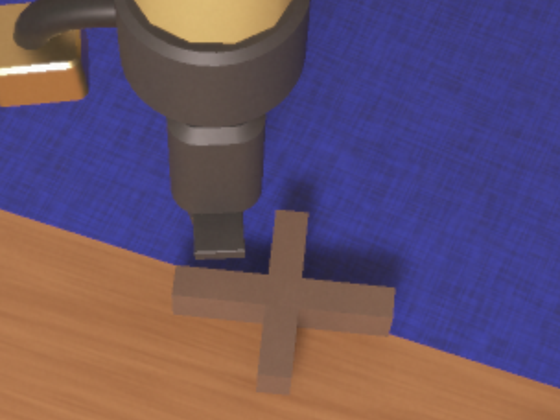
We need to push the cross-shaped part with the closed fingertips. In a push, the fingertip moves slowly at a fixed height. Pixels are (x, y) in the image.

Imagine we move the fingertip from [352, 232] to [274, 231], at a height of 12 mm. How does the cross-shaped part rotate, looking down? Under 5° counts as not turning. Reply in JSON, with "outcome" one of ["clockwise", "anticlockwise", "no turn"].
{"outcome": "anticlockwise"}

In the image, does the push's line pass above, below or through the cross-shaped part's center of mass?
Above it

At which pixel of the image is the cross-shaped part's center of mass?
[282, 301]
